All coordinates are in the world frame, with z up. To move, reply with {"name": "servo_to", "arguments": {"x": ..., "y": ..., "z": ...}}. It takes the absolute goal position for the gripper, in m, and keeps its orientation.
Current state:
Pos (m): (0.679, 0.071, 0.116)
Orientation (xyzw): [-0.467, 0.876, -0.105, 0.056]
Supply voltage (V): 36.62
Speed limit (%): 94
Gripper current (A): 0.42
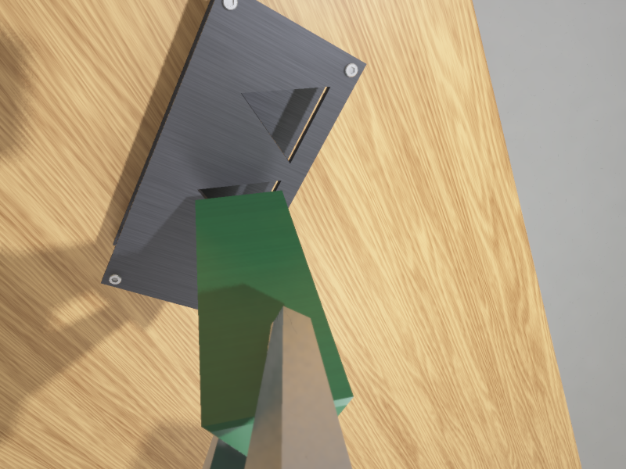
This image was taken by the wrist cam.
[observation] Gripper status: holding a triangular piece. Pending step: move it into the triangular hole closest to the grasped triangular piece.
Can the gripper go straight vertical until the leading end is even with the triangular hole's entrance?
{"name": "servo_to", "arguments": {"x": 0.679, "y": 0.071, "z": 0.106}}
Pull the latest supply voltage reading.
36.62 V
